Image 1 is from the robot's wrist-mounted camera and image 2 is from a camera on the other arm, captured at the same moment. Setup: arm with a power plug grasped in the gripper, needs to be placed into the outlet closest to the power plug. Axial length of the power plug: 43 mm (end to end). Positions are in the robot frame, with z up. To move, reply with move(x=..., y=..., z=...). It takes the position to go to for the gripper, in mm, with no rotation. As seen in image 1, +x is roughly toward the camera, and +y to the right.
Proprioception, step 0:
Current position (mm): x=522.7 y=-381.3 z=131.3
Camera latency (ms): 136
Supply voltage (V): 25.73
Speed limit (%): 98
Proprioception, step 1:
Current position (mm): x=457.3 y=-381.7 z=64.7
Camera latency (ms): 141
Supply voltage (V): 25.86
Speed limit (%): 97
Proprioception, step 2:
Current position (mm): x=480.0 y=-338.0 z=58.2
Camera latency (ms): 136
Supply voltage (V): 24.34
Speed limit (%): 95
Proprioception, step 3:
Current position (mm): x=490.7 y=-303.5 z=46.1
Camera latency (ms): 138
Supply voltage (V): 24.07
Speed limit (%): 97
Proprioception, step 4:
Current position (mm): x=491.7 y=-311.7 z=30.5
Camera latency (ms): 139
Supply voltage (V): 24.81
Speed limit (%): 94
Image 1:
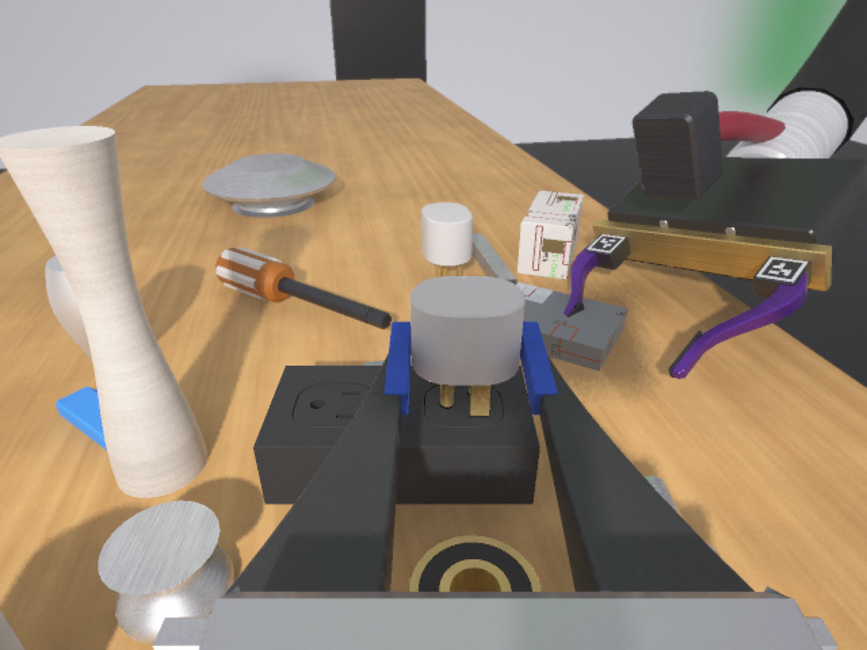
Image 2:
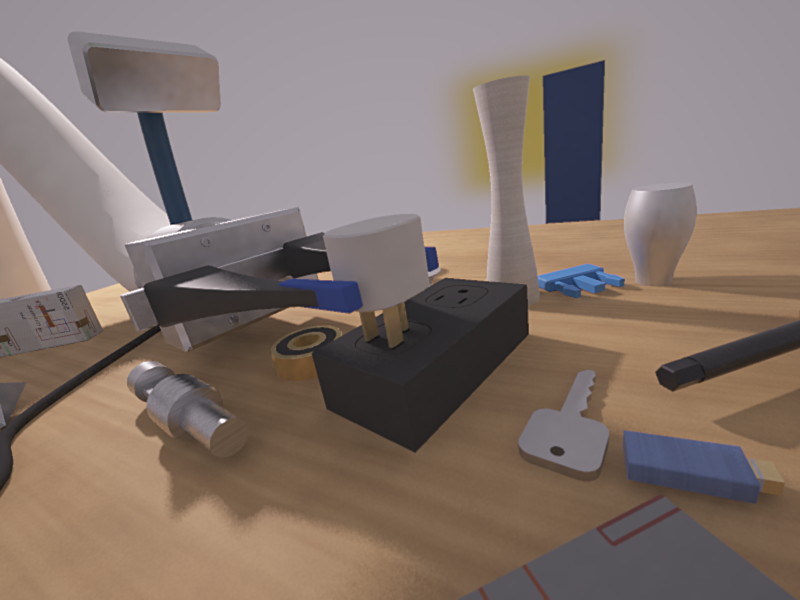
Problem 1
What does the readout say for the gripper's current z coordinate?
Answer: 30.5 mm
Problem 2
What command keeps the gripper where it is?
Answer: move(x=491.7, y=-311.7, z=30.5)
